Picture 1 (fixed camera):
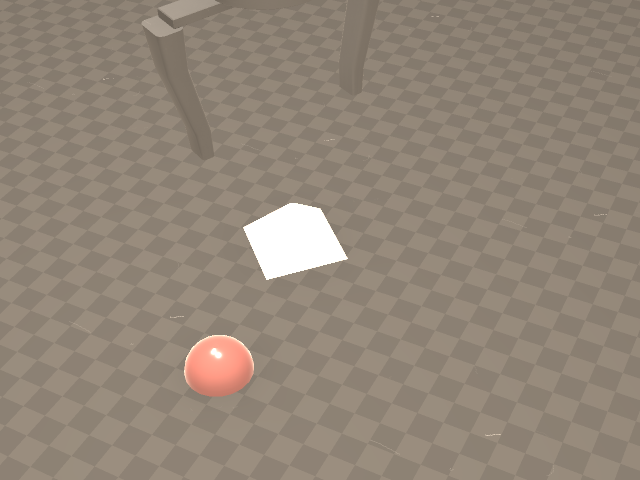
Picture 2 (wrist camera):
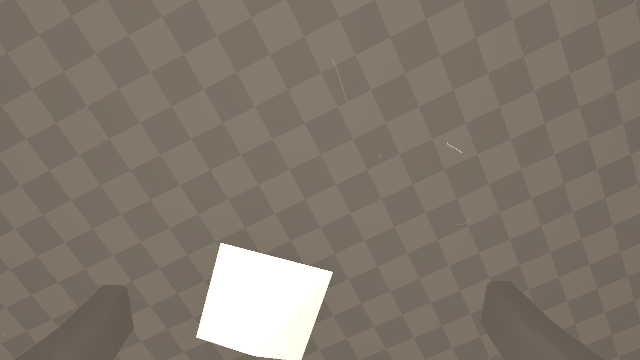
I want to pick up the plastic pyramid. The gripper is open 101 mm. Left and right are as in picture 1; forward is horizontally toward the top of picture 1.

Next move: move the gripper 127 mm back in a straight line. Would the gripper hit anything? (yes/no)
no
